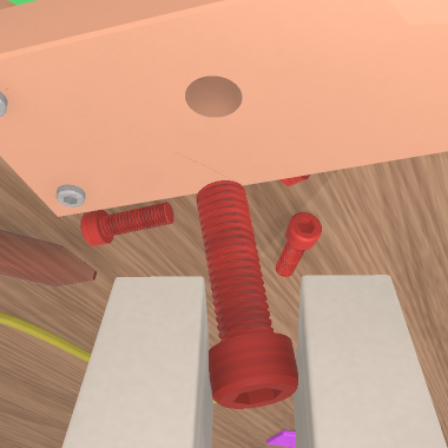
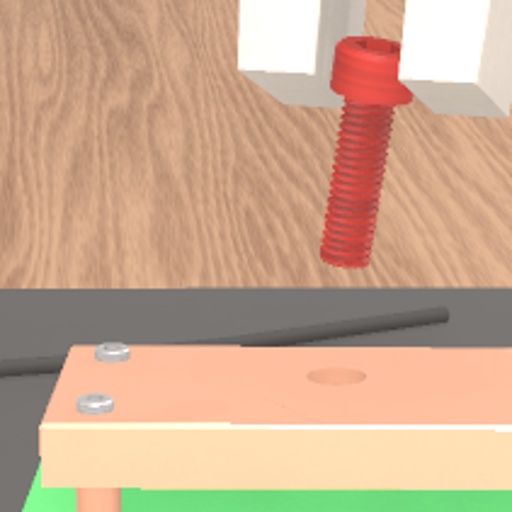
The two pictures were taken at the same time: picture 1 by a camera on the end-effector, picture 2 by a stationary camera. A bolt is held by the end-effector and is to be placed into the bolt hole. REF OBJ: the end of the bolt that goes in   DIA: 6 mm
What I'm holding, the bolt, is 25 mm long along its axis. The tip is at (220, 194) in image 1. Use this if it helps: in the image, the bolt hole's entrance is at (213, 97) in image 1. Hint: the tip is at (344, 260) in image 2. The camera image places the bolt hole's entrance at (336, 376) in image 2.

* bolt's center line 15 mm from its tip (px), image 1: (242, 311)
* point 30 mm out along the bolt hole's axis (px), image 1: (209, 321)
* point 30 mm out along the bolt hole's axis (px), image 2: (336, 117)
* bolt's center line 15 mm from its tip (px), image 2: (364, 132)
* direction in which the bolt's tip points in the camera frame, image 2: [-0.17, 0.89, 0.42]
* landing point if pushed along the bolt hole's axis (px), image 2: (344, 377)
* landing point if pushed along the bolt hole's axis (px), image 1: (221, 98)
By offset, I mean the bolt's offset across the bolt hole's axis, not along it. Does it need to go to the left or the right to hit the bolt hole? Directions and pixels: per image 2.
left
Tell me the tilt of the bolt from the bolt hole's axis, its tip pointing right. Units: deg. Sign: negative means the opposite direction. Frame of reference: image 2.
-9
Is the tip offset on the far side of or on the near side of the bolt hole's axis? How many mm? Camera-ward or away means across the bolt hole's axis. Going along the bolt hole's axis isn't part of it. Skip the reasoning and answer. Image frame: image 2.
near side, 0.5 mm
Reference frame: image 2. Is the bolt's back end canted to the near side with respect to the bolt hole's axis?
yes
